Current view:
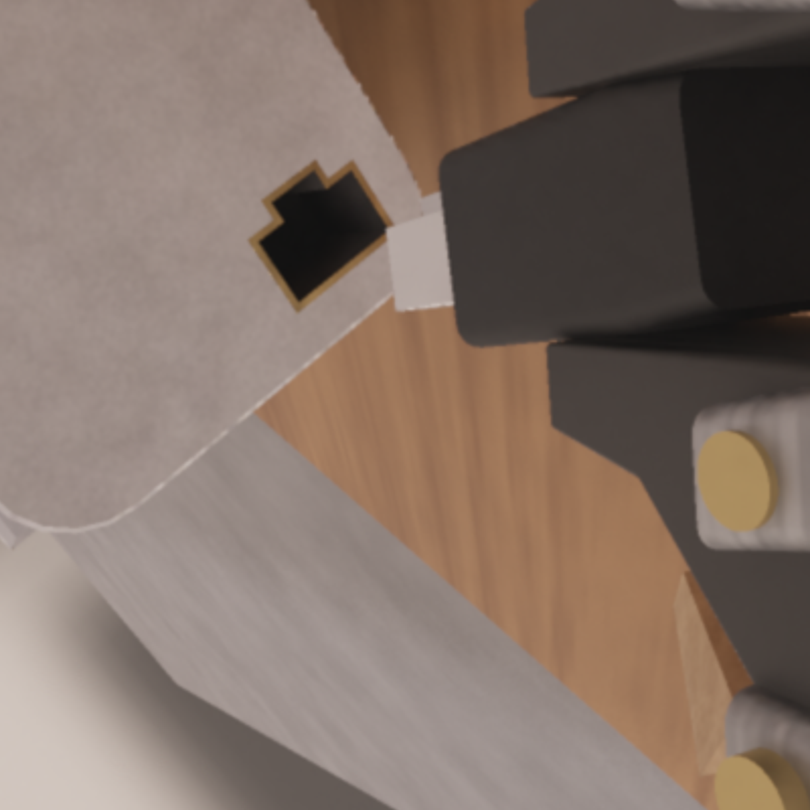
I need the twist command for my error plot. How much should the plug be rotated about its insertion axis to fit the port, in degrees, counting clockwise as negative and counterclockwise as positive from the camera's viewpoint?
31°
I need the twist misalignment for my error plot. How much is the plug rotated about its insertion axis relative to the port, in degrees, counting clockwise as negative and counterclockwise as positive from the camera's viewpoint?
-31°
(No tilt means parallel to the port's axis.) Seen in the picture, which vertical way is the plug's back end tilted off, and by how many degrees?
Up, 6°
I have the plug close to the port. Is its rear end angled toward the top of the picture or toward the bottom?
Top
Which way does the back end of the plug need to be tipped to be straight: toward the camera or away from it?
The back end needs to be tipped away from the camera.
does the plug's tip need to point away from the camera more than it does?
no
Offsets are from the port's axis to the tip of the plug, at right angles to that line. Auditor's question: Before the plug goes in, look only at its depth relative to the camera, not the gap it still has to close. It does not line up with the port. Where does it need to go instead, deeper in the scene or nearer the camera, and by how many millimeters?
Nearer the camera, 1.2 mm
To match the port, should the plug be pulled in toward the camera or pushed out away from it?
Pulled in
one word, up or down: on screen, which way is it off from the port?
down
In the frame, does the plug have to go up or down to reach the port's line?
It has to go up in the frame.
